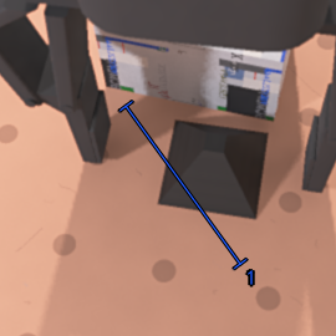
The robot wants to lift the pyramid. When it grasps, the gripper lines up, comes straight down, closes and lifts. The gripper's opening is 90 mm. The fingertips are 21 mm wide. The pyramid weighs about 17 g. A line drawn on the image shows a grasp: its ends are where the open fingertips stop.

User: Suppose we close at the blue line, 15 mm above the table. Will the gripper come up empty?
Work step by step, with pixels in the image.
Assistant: Open fingertips: (126, 106) and (240, 263)
Way in: clear.
The fingers overlap it by 5 mm from their tips.
They meet a corner or a slope.
That's too steep for friction to hold.
Answer: Yes.
